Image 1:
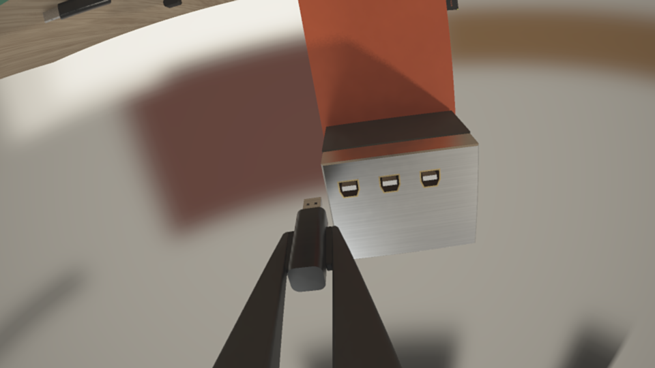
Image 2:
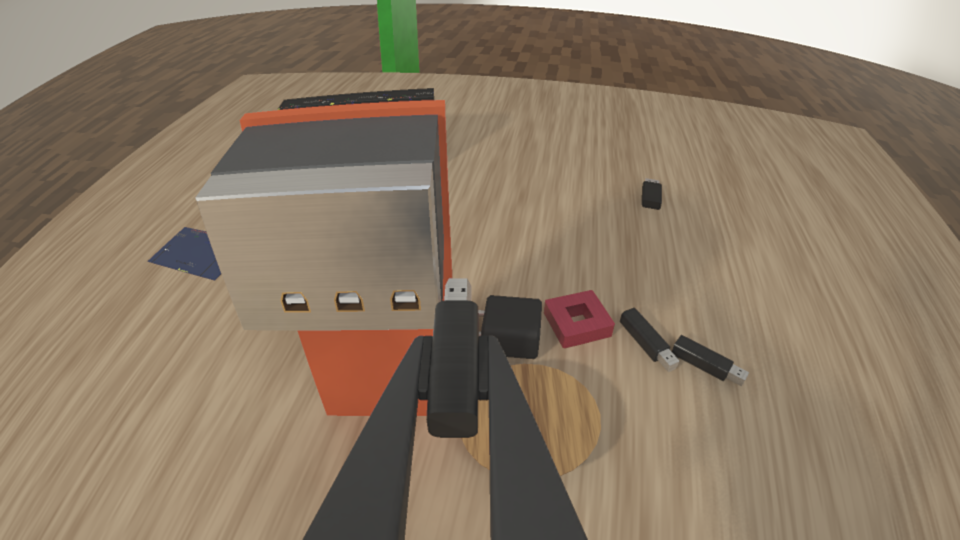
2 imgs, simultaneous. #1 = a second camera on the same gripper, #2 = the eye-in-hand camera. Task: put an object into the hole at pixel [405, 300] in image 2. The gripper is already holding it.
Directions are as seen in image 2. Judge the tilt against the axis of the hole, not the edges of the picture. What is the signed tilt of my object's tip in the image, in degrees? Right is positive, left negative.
2°
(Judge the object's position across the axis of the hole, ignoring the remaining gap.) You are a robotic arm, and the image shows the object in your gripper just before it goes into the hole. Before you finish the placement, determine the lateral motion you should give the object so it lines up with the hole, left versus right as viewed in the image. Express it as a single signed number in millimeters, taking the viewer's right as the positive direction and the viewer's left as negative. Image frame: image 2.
-16.6 mm
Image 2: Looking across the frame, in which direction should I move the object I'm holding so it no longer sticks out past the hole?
To the left.
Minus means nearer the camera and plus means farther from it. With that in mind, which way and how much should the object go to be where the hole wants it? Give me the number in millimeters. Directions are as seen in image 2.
+7.3 mm
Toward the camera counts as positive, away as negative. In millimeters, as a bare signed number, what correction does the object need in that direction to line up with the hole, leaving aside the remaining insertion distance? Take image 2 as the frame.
-7.3
